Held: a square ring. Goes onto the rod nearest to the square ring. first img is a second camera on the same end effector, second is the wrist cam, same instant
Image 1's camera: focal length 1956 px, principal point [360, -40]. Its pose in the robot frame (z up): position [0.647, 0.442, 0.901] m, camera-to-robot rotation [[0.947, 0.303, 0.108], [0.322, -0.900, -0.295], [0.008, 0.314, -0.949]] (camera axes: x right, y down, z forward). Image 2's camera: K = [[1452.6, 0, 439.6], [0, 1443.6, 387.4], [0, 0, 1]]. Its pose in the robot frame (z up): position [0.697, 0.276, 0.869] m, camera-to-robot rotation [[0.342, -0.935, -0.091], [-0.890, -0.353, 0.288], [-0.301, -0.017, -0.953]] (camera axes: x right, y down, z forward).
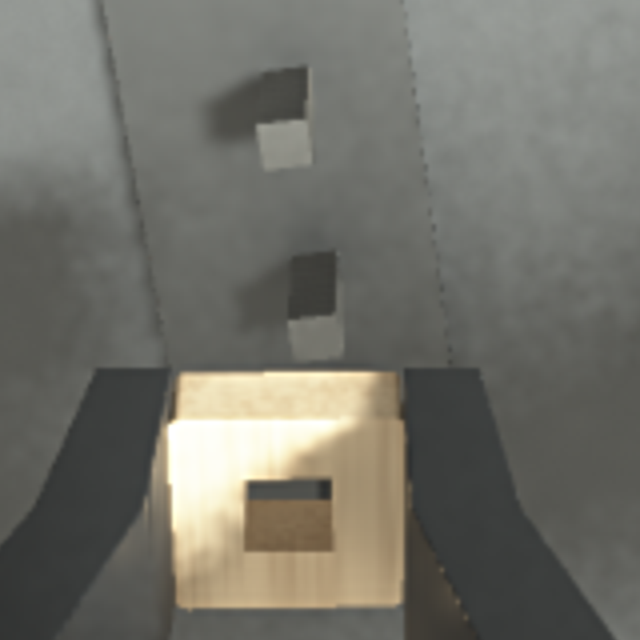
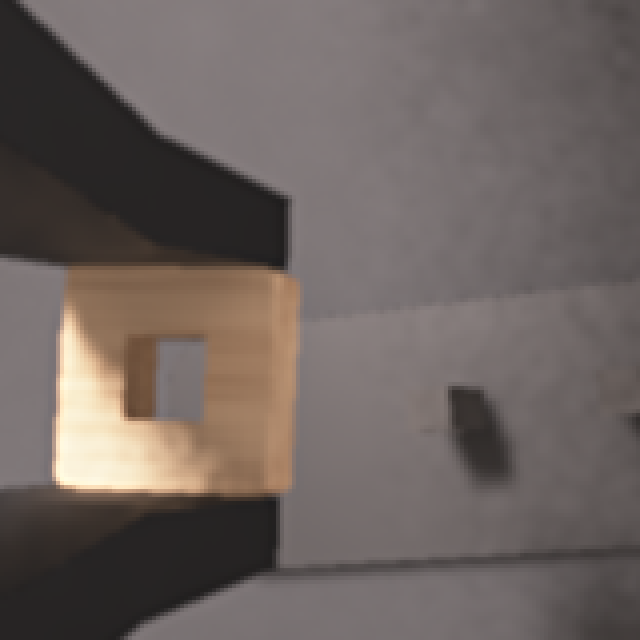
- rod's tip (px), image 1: [284, 145]
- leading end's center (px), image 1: [289, 464]
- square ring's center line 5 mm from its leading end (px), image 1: [288, 497]
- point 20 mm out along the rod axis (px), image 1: [280, 209]
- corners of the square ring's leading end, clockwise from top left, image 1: [173, 372], [401, 369], [399, 552], [181, 555]
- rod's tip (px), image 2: [428, 409]
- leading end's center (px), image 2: [195, 381]
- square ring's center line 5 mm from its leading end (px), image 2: [175, 379]
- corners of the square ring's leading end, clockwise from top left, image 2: [101, 273], [301, 277], [291, 492], [92, 482]
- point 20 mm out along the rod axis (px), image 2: [383, 408]
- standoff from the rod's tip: 77 mm
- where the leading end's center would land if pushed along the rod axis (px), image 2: [429, 392]
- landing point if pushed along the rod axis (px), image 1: [304, 145]
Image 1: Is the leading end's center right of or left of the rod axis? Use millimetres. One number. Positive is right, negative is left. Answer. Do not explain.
3
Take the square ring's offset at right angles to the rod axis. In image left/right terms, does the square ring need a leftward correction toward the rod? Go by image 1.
Yes
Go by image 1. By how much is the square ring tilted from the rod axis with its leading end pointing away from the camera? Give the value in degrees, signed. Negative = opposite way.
-4.4
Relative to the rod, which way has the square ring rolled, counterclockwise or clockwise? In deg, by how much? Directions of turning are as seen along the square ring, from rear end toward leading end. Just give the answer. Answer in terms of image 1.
7.5 degrees clockwise
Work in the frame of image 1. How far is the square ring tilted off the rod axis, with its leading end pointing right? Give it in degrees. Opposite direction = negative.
-1.1
